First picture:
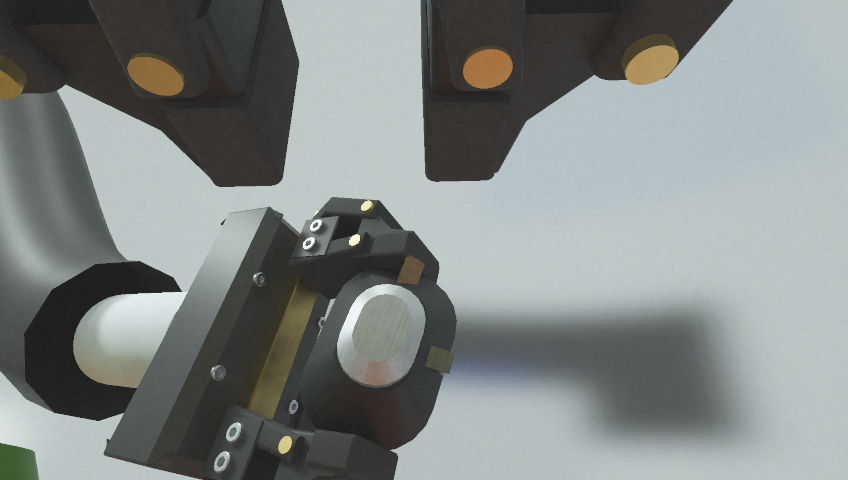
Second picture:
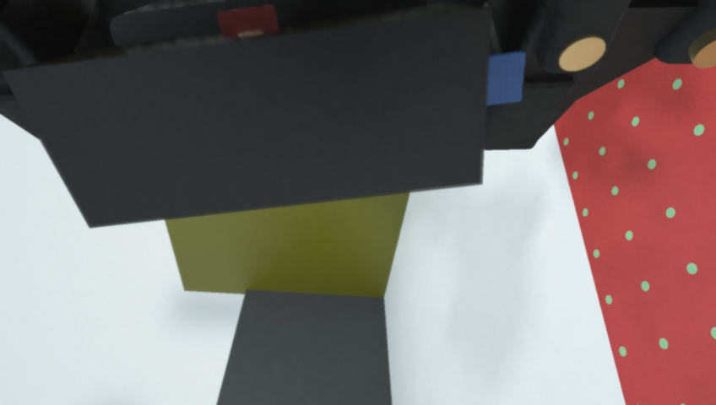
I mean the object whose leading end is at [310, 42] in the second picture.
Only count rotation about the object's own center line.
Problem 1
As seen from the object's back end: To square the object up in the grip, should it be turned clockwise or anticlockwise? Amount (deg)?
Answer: 6 degrees clockwise

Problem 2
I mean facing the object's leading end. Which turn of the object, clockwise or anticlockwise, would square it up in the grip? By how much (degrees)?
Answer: 6 degrees anticlockwise
